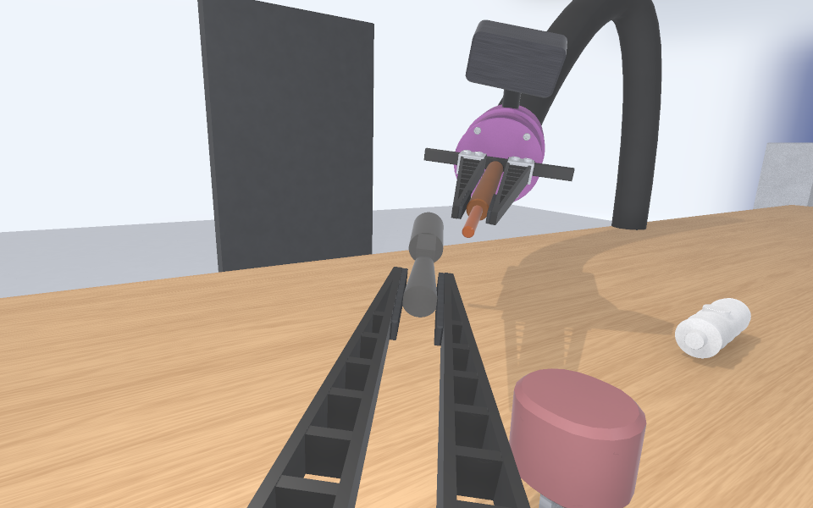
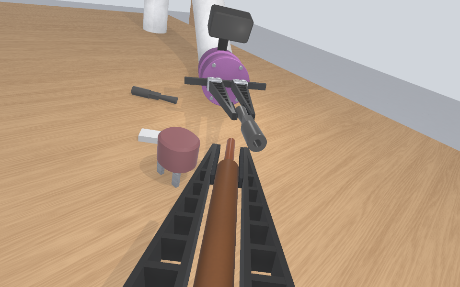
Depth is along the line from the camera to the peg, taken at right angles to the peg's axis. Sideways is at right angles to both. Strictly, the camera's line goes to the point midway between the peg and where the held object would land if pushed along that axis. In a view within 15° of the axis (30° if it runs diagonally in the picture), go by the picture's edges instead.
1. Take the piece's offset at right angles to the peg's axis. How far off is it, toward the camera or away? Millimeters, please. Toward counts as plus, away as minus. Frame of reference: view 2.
-2.1 mm
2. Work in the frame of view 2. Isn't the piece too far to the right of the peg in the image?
Yes
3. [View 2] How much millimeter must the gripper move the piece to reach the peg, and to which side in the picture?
16.5 mm to the left
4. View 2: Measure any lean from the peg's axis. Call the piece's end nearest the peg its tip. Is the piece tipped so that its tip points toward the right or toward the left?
Its tip points toward the right.
